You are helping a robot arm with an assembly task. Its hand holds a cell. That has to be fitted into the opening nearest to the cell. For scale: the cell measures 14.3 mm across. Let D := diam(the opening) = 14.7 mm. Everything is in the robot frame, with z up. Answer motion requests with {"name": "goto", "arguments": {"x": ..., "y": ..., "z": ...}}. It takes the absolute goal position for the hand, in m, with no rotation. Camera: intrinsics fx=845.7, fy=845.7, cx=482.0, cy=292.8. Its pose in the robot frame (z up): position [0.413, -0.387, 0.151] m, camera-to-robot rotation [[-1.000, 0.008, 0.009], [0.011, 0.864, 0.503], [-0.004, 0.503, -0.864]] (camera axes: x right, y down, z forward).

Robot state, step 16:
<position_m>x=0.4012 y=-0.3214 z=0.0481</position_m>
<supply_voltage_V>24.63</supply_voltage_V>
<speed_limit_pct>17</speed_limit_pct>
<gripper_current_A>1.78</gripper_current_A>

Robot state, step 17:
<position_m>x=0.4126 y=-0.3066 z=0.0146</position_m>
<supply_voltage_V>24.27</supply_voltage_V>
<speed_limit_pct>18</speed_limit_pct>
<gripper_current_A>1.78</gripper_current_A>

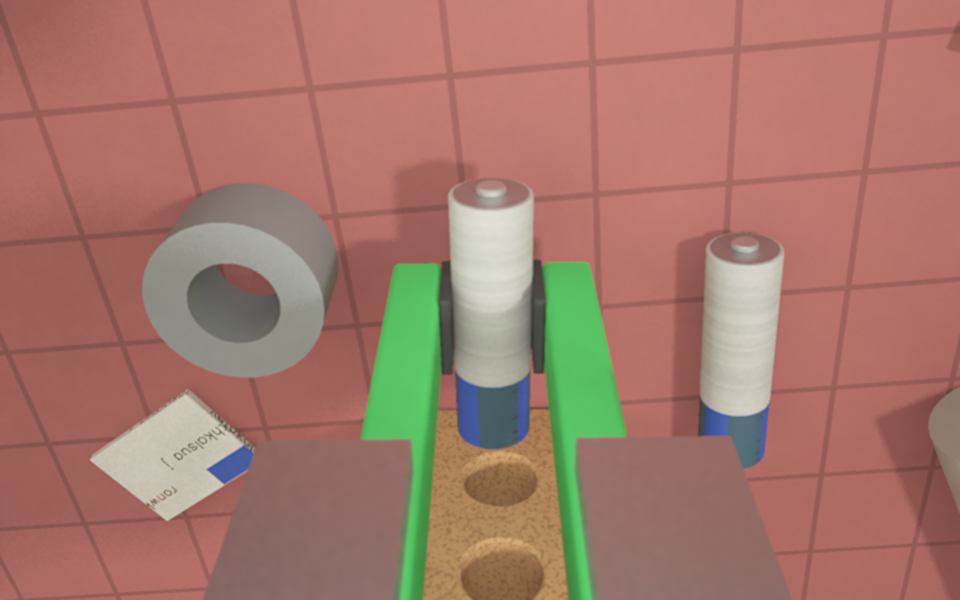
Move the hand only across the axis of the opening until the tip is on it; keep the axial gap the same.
{"name": "goto", "arguments": {"x": 0.4114, "y": -0.3066, "z": 0.0171}}

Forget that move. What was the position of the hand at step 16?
x=0.4012 y=-0.3214 z=0.0481

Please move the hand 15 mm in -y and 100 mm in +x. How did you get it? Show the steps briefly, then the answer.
Now at x=0.4126 y=-0.3066 z=0.0146
Move by x=0.1000 y=-0.0150 z=0.0000
x: 0.4126 + 0.1000 = 0.5126
y: -0.3066 - 0.0150 = -0.3216
z: 0.0146 + 0.0000 = 0.0146
Final answer: {"name": "goto", "arguments": {"x": 0.5126, "y": -0.3216, "z": 0.0146}}
